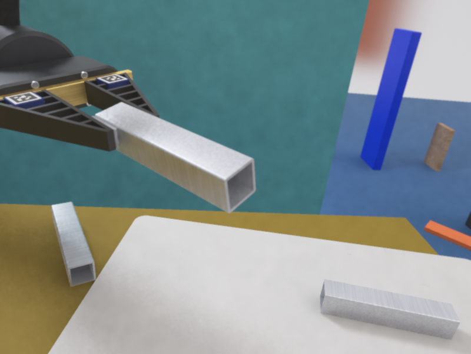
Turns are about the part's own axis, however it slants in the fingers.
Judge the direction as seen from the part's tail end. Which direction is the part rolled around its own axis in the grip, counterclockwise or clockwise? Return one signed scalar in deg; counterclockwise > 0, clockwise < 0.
-9.6

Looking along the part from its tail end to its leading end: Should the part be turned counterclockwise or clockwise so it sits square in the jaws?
Counterclockwise

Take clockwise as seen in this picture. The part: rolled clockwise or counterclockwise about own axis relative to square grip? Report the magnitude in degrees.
9.6° counterclockwise
